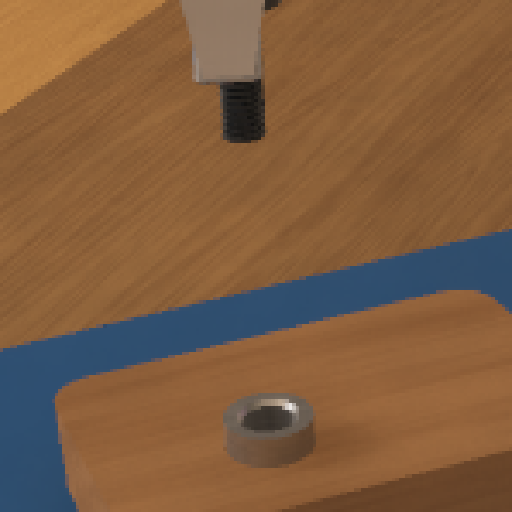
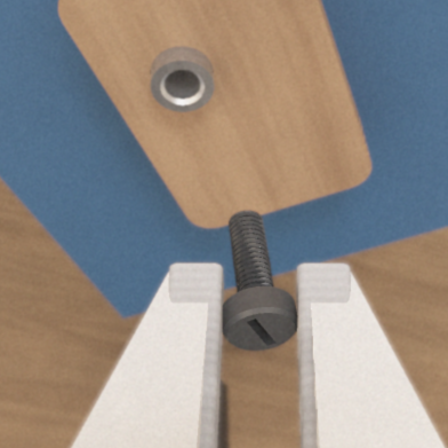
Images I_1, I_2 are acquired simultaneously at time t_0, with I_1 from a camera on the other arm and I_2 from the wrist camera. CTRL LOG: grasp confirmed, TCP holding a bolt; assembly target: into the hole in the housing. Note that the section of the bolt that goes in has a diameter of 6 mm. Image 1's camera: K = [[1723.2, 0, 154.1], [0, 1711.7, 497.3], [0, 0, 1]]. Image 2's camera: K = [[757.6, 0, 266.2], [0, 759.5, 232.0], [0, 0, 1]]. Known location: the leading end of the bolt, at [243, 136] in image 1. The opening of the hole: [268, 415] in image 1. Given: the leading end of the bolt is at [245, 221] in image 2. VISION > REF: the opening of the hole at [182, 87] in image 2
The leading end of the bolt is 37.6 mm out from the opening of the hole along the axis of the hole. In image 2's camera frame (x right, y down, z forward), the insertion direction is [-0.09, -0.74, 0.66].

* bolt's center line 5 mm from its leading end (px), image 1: [242, 99]
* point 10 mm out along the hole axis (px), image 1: [263, 353]
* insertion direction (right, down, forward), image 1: [0.10, 0.82, 0.56]
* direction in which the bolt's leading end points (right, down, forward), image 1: [0.08, 0.85, 0.52]
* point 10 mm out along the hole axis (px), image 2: [183, 119]
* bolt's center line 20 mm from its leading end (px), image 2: [260, 321]
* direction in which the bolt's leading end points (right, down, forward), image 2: [-0.13, -0.76, 0.64]
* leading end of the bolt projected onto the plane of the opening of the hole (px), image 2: [232, 82]
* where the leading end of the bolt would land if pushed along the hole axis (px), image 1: [263, 379]
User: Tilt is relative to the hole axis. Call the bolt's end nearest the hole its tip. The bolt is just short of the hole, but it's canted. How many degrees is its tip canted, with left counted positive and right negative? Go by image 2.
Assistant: +2°
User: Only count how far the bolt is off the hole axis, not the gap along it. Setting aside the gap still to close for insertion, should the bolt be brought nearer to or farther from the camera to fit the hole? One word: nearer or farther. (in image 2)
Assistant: farther
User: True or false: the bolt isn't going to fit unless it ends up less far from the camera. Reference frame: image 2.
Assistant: False
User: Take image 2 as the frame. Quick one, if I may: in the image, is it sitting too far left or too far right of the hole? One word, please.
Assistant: right
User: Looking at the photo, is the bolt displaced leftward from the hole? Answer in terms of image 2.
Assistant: No
